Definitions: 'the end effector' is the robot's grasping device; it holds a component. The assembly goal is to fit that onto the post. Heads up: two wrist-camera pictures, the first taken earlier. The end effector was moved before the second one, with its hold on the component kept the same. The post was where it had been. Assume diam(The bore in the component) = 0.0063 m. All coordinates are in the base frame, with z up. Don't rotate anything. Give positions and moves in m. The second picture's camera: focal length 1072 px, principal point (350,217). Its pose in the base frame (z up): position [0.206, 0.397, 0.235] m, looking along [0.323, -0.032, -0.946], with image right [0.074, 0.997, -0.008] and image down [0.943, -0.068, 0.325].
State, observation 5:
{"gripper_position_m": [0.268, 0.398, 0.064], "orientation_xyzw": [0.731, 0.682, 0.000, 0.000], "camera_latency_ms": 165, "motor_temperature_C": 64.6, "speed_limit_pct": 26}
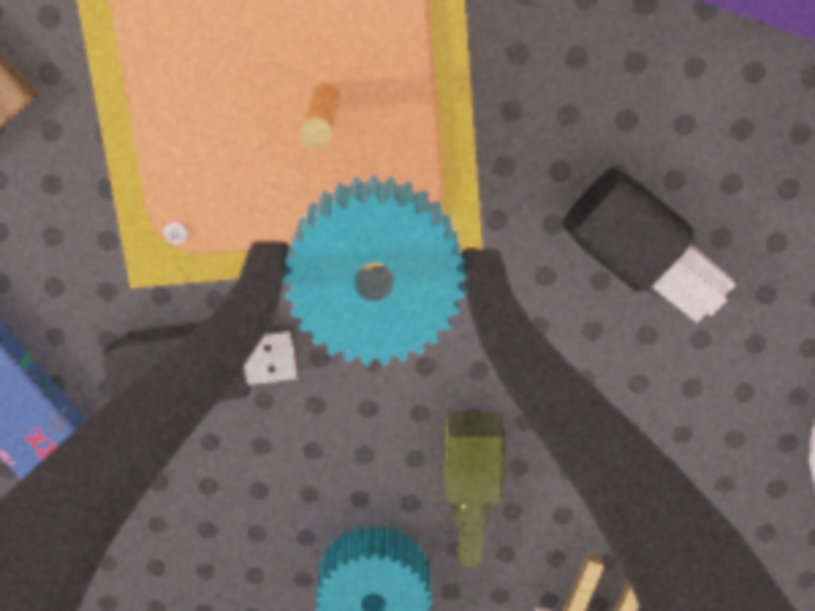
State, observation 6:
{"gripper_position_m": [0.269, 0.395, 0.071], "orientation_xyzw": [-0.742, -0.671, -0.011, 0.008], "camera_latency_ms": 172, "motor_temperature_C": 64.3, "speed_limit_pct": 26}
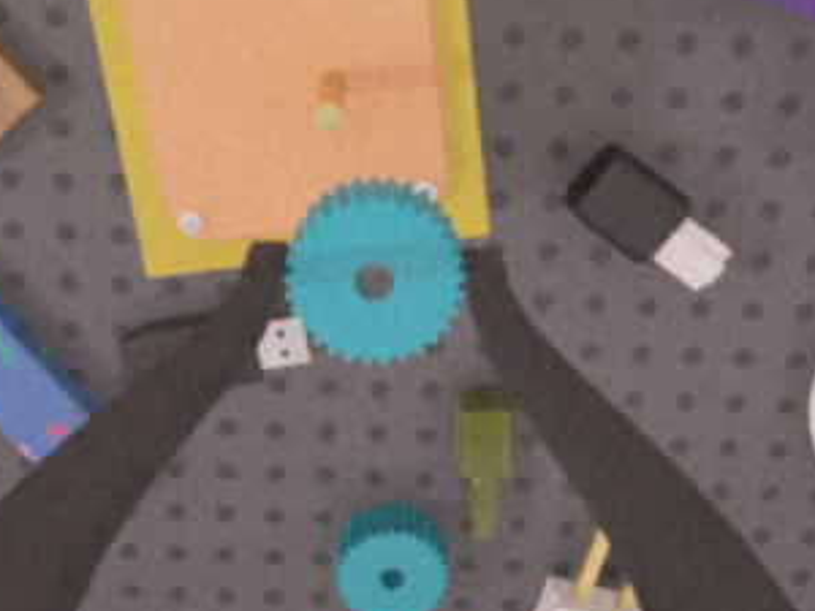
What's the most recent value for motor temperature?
64.3 C
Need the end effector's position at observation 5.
[0.268, 0.398, 0.064]
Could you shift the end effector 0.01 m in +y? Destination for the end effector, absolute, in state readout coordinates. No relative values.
[0.269, 0.405, 0.071]
